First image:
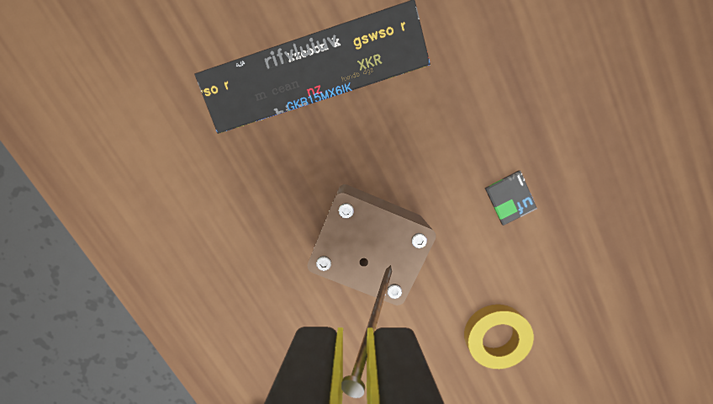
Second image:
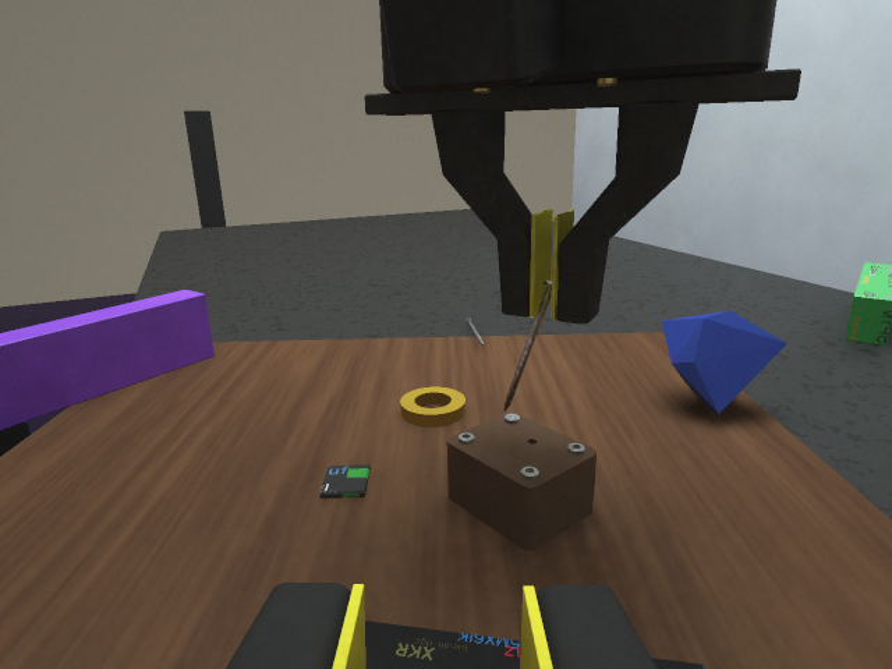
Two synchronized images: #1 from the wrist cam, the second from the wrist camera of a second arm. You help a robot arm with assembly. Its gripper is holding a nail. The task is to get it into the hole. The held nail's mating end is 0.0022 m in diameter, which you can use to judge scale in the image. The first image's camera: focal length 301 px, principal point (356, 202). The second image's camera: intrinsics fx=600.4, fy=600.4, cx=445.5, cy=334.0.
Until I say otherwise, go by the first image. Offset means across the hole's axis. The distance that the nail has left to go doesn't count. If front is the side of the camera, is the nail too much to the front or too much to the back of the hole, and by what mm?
Too much to the front, 1.9 mm.
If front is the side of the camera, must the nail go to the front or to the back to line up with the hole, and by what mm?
To the back, 1.9 mm.
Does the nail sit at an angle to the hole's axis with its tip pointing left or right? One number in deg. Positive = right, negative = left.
+17
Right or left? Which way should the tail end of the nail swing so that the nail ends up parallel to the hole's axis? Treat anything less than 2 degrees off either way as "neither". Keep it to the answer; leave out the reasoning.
right
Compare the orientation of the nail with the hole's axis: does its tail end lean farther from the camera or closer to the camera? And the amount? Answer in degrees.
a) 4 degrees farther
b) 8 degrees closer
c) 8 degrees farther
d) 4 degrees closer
c
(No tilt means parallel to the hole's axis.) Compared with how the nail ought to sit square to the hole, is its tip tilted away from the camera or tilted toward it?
Toward it
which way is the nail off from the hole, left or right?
right
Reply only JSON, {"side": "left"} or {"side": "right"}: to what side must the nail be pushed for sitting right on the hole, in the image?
{"side": "left"}
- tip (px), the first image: (390, 265)
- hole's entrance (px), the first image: (363, 262)
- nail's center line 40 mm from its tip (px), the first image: (359, 366)
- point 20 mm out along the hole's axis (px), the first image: (365, 288)
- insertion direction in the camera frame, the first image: [0.00, -0.20, 0.98]
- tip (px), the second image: (504, 411)
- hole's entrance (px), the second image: (532, 441)
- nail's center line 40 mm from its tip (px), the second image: (546, 298)
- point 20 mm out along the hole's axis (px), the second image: (533, 386)
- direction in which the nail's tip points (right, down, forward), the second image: [-0.30, 0.91, 0.28]
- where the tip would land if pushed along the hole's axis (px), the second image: (504, 440)
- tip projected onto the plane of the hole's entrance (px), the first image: (387, 253)
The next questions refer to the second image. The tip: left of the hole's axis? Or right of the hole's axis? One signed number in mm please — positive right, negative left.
-9.3
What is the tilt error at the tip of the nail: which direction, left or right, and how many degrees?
Left, 18°
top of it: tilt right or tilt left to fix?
left
